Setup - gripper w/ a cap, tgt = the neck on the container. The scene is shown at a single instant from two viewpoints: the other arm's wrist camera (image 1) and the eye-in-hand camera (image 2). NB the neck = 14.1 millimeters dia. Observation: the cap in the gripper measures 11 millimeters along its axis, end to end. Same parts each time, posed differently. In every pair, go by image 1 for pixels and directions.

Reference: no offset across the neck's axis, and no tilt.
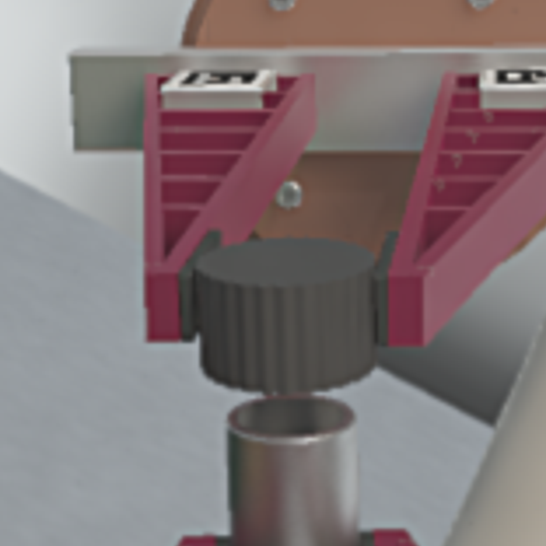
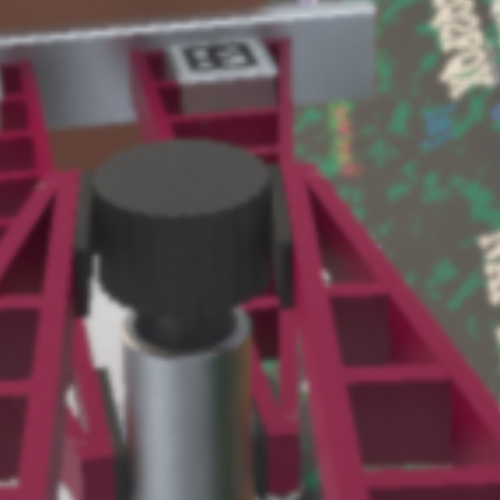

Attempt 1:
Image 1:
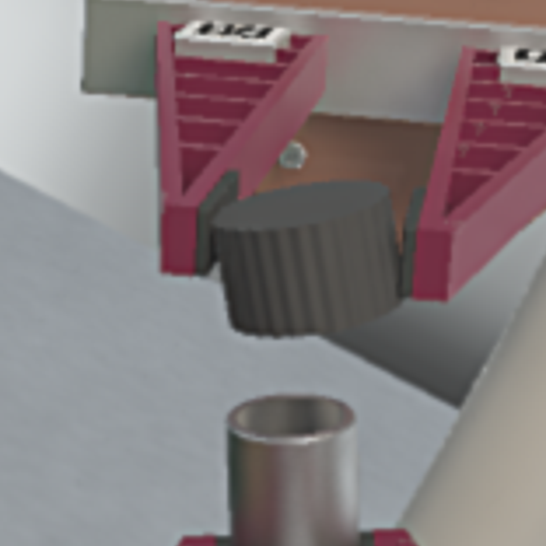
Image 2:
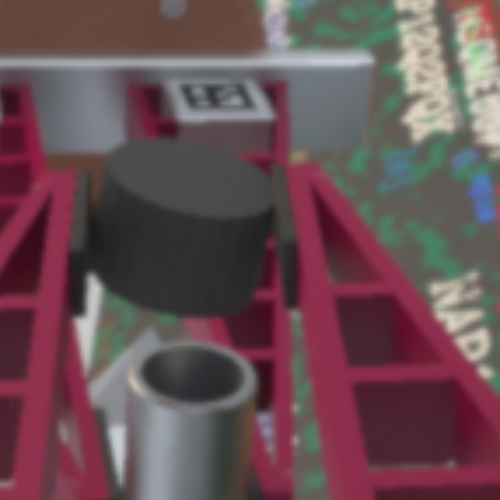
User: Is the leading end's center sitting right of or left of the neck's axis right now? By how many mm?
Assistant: 3.1 mm right

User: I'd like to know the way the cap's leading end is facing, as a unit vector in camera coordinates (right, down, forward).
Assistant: [0.17, 0.97, 0.20]
